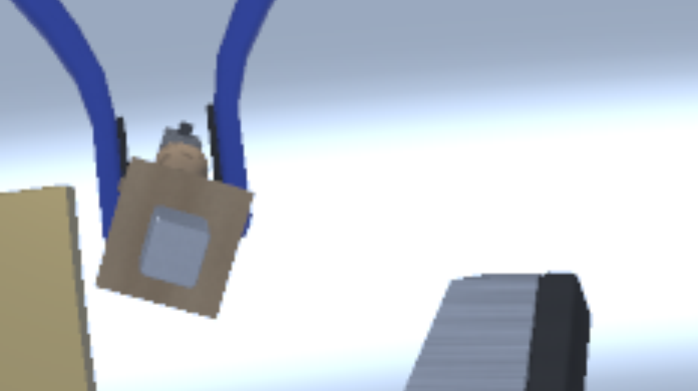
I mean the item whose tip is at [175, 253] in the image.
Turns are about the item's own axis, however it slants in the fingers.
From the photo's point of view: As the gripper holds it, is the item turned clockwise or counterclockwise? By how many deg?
24 deg clockwise
